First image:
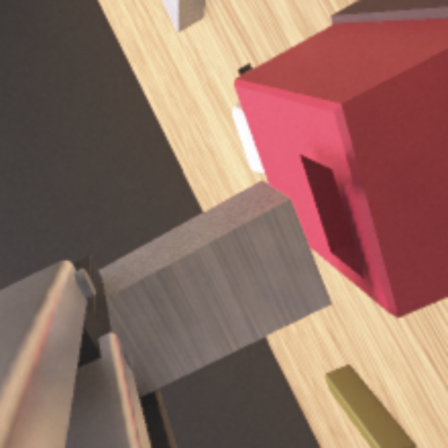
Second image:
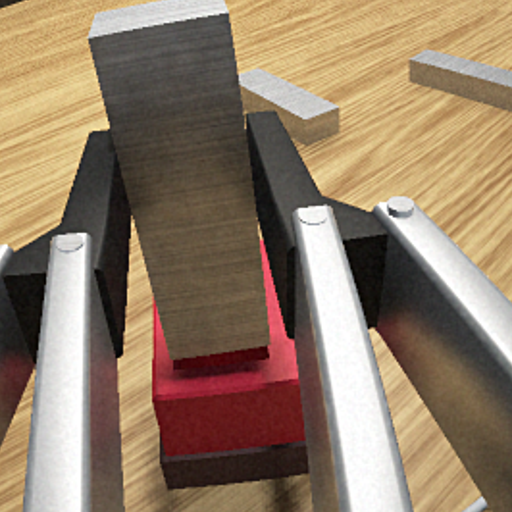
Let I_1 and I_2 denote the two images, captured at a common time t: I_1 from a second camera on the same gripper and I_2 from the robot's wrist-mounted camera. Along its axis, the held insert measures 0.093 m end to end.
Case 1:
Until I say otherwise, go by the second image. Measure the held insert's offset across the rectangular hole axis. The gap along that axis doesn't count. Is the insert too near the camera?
Yes
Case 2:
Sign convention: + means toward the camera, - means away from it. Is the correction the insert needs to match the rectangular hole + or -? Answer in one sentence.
The correction is -.
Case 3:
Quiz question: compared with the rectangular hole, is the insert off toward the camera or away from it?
Toward it
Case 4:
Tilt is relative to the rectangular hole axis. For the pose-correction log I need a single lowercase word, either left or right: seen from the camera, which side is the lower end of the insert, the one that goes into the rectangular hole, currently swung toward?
right
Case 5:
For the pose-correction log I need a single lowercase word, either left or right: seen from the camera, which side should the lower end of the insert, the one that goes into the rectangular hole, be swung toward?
left
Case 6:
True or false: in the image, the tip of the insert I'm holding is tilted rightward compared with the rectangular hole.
True
